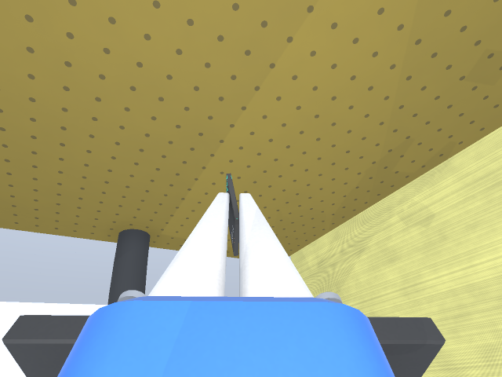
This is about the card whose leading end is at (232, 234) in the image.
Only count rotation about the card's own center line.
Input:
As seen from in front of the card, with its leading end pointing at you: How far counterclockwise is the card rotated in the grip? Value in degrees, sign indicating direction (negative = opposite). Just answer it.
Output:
-10
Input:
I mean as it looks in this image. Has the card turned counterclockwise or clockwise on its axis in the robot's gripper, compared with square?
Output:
Counterclockwise
